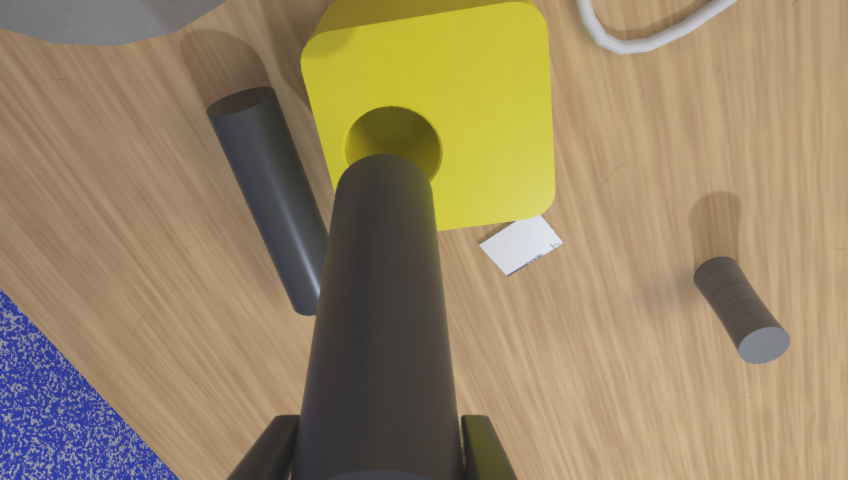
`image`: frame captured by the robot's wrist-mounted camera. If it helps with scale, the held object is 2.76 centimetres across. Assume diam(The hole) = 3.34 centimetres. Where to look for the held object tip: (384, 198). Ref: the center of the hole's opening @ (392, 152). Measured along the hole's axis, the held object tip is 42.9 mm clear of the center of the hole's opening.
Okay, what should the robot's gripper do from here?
Swing the held object's back end 3 degrees to the left, pivoting on its leading end. Move the held object 5.9 mm further from the camera. Then slide it straight in.
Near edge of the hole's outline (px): (397, 107)
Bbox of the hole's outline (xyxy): [344, 107, 440, 194]
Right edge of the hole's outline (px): (439, 158)
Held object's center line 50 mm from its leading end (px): (382, 312)
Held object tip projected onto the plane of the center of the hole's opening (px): (391, 137)
